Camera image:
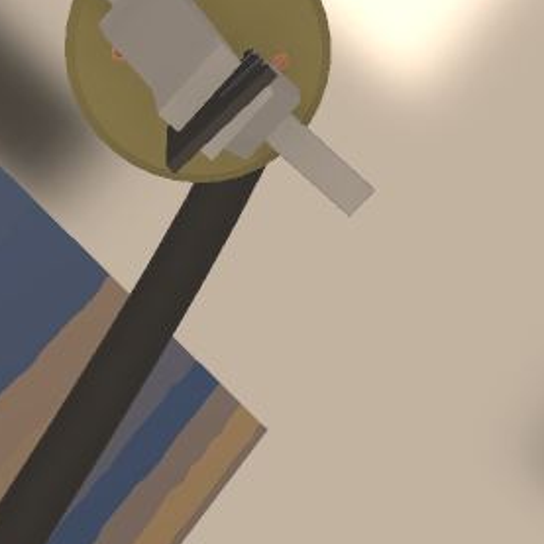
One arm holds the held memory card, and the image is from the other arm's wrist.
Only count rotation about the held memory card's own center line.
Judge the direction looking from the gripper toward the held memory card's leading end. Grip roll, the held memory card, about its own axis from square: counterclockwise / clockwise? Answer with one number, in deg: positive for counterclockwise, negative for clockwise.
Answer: 4
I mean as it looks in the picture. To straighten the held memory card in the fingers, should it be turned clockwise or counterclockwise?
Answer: Counterclockwise
